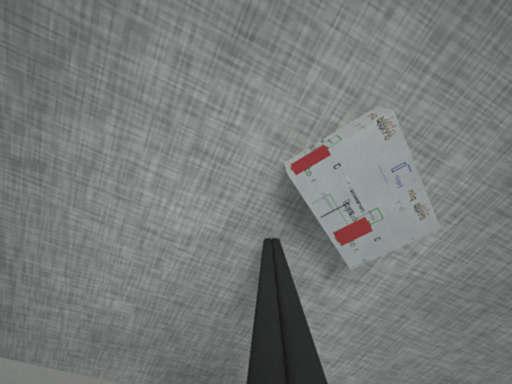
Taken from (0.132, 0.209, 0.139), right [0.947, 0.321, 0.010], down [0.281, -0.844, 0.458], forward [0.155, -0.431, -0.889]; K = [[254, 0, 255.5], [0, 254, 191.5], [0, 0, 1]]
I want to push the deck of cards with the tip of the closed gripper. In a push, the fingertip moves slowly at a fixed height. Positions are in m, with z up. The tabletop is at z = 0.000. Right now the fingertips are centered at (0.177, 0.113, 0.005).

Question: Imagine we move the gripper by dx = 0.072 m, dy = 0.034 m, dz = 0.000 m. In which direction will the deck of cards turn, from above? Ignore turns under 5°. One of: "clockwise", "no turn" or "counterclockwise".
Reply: counterclockwise

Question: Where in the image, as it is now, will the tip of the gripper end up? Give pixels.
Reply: (393, 228)

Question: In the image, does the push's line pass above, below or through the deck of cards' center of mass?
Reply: Below it

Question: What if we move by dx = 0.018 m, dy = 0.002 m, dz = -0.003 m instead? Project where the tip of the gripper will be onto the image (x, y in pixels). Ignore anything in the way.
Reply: (296, 243)

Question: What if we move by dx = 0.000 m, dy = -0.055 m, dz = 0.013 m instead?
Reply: (246, 311)

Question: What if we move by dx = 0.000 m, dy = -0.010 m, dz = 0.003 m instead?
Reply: (265, 256)
